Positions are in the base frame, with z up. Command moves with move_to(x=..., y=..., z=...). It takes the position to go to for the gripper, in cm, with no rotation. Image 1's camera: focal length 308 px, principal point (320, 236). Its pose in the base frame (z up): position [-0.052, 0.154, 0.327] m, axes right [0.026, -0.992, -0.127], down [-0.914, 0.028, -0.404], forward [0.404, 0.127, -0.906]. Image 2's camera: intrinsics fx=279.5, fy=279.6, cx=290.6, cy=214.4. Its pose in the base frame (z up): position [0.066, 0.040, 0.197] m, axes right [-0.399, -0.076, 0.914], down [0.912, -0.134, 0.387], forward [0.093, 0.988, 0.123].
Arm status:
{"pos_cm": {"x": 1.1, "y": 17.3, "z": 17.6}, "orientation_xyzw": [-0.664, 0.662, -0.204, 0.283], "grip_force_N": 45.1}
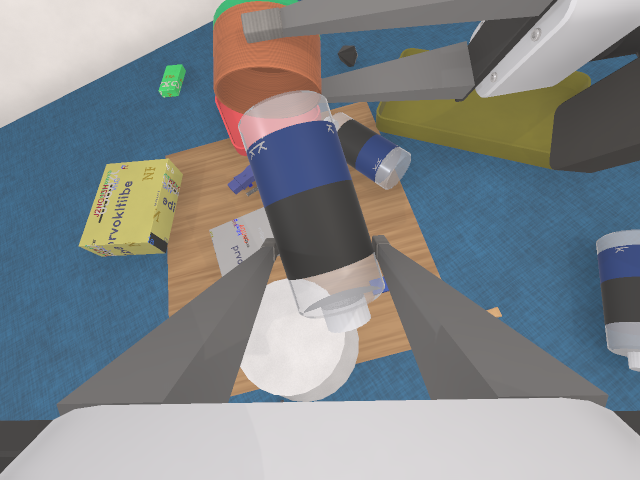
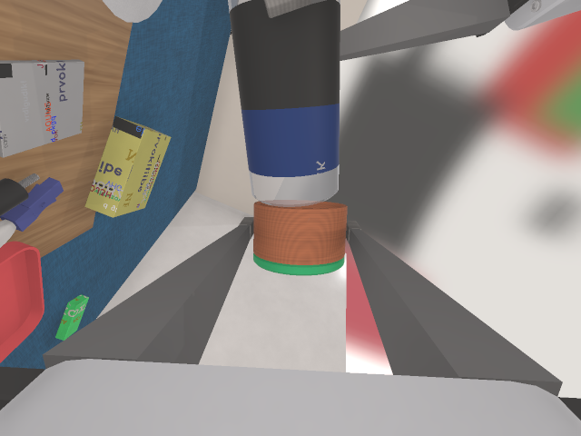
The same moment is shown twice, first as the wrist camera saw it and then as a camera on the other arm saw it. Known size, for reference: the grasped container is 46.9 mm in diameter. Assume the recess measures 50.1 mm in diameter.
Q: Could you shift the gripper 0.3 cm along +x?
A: move_to(x=1.4, y=17.3, z=17.6)
